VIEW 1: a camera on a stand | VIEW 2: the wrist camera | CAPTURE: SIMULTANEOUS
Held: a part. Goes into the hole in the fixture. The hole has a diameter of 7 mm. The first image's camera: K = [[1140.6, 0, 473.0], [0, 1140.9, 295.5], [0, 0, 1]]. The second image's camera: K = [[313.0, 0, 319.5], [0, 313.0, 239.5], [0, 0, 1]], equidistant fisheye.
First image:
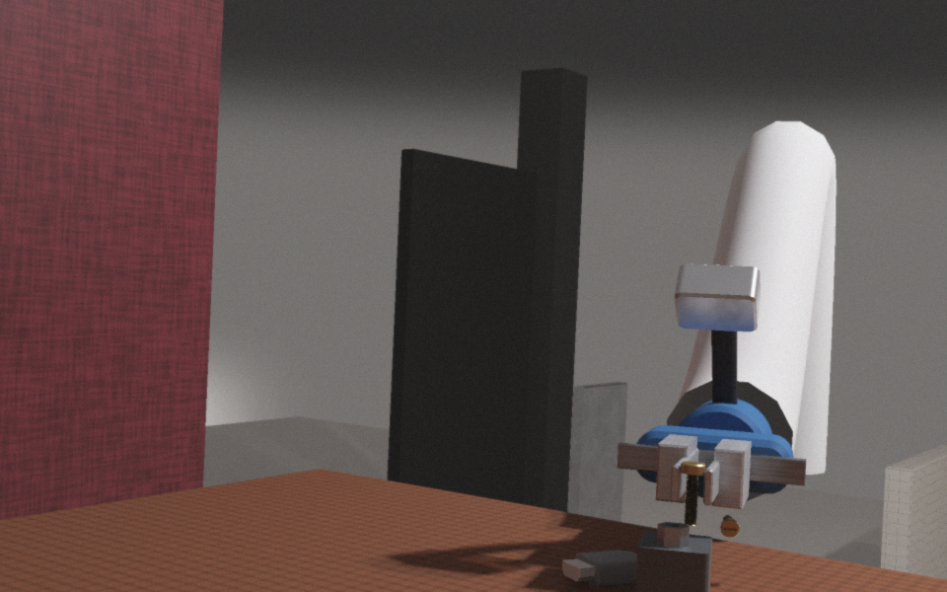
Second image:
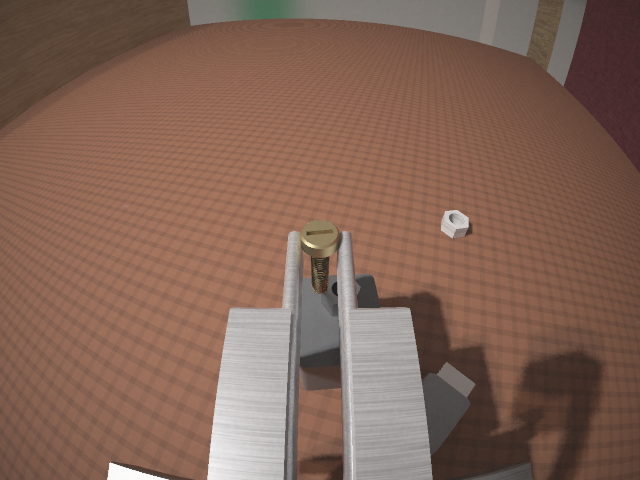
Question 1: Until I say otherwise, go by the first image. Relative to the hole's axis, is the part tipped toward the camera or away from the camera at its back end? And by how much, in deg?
0.0°
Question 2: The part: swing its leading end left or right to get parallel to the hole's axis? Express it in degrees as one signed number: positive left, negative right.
0.0
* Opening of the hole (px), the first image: (673, 525)
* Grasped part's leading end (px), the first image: (690, 524)
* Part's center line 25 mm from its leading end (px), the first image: (692, 470)
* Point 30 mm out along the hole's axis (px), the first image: (676, 460)
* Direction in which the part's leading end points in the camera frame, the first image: [-0.04, 1.00, 0.01]
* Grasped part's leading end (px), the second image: (320, 287)
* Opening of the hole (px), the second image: (341, 288)
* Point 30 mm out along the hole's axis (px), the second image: (346, 230)
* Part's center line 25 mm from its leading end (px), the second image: (320, 240)
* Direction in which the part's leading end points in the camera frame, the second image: [0.00, 0.67, 0.74]
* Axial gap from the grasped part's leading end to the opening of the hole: 1.1 mm
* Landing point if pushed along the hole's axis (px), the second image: (320, 289)
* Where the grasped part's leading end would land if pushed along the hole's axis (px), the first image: (690, 526)
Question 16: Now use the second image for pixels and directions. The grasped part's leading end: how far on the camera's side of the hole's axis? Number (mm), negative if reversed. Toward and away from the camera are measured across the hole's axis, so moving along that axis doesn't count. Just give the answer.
0.6
